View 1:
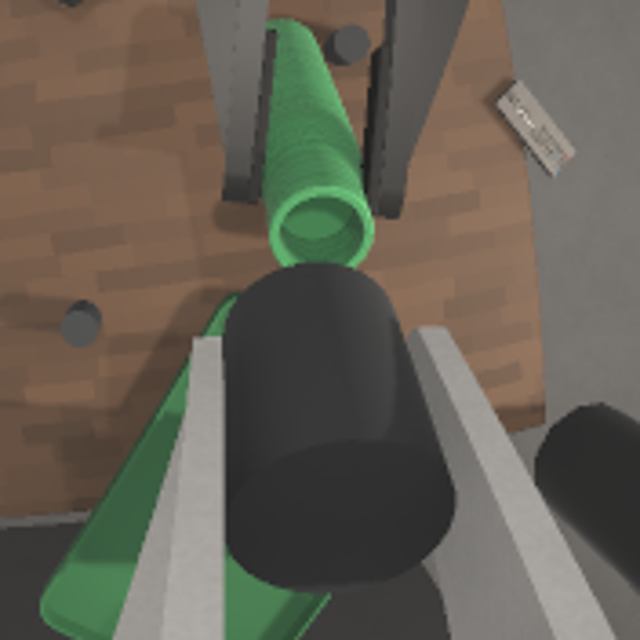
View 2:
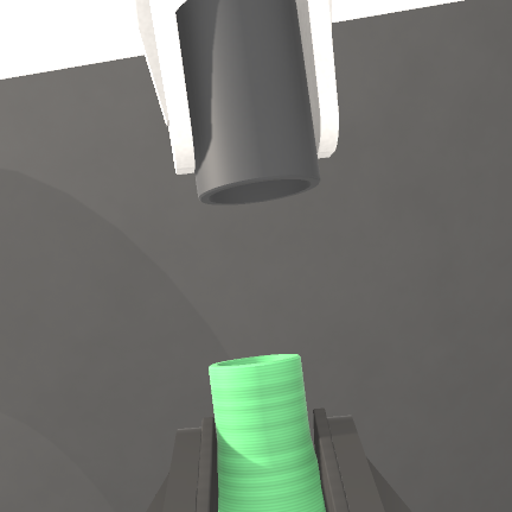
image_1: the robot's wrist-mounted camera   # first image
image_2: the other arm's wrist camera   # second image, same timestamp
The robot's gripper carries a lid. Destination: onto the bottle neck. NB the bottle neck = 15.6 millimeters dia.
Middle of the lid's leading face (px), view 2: (259, 192)
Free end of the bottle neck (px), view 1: (321, 235)

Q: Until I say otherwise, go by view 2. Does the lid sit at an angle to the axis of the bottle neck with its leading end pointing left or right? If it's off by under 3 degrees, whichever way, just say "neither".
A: neither

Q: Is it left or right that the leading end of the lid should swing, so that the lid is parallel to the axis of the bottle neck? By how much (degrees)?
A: 1 degree left

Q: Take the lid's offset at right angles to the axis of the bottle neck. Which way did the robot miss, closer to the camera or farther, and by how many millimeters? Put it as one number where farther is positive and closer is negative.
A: -0.9 mm
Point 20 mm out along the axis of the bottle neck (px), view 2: (239, 241)
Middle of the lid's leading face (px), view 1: (310, 336)

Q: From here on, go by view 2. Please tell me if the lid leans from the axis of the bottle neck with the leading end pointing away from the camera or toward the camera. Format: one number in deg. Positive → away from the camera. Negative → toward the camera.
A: 0
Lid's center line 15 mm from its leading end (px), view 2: (247, 101)

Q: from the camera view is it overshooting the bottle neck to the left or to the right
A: to the right

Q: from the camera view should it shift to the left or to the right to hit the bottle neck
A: to the left
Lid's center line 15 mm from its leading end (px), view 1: (324, 421)
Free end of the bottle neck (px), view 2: (254, 360)
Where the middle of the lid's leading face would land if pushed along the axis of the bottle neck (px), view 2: (279, 357)
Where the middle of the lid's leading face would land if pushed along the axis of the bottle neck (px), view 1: (294, 227)
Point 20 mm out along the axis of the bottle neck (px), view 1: (337, 310)
